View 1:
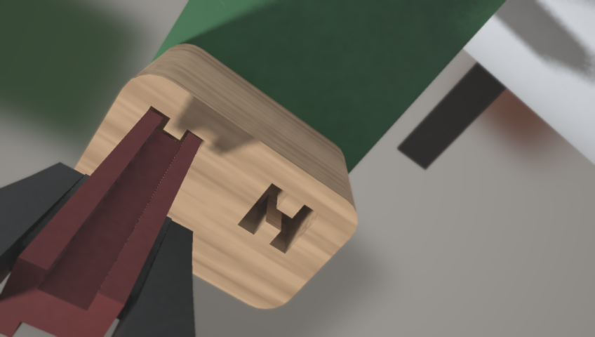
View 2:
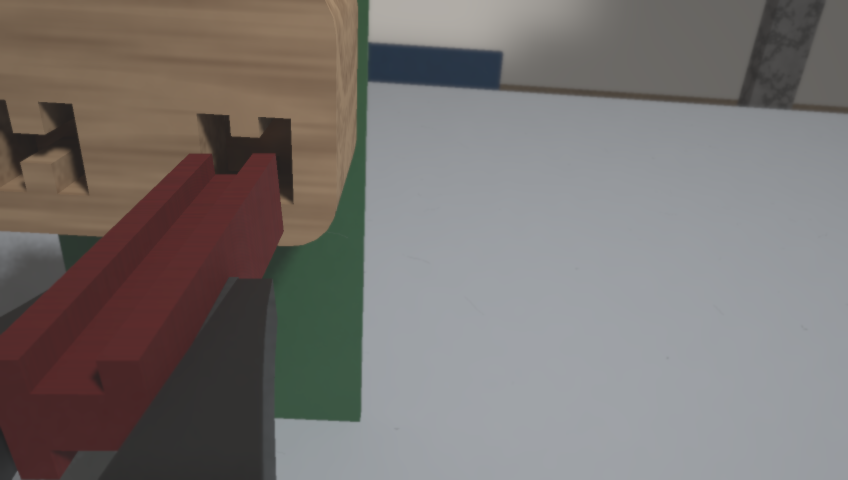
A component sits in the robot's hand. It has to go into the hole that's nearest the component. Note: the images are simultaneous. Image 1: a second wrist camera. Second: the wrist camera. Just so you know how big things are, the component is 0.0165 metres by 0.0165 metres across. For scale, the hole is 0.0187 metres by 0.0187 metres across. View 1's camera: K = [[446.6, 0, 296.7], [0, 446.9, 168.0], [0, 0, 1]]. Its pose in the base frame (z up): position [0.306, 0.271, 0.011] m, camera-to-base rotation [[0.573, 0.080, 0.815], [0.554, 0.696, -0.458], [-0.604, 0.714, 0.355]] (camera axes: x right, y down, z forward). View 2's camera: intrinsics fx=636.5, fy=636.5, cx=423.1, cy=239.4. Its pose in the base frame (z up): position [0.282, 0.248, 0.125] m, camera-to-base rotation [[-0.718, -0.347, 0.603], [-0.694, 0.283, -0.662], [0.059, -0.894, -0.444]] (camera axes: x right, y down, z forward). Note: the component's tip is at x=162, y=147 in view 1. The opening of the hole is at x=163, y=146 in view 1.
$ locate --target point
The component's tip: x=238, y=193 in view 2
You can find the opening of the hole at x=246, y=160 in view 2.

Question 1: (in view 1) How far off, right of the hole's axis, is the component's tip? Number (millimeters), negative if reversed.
2.5

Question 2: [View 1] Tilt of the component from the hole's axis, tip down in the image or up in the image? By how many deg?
up, 0.2 degrees

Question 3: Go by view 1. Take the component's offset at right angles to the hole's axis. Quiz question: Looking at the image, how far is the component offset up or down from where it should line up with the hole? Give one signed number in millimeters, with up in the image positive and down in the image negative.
+3.2 mm

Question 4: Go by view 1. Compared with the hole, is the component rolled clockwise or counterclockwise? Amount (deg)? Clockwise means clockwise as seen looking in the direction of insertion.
counterclockwise, 3.4 degrees

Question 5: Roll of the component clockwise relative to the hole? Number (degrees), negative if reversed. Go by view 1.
-3.4
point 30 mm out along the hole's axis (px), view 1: x=130, y=196
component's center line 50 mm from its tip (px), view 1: x=91, y=257
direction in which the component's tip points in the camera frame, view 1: [0.00, -0.45, 0.89]
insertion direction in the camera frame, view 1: [0.00, -0.44, 0.90]
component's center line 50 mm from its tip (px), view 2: x=133, y=342
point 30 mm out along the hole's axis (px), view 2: x=201, y=221
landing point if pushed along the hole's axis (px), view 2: x=247, y=179
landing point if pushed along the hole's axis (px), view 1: x=170, y=137
